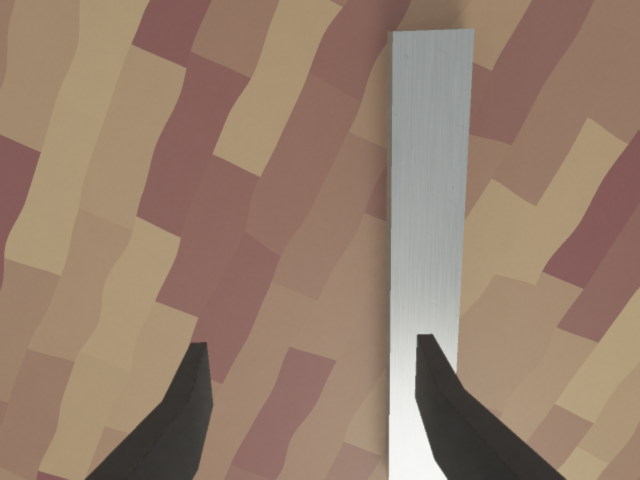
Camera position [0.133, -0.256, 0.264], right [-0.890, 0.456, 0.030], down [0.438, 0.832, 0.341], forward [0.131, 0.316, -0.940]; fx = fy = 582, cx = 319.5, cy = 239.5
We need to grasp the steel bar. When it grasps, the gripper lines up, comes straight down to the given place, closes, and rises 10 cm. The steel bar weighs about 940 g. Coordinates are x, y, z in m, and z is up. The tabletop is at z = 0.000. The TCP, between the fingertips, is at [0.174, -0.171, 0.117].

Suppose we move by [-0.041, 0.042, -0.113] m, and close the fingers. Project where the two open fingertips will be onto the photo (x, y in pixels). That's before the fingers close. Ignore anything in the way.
[361, 276] and [484, 272]

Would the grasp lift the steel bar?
Yes
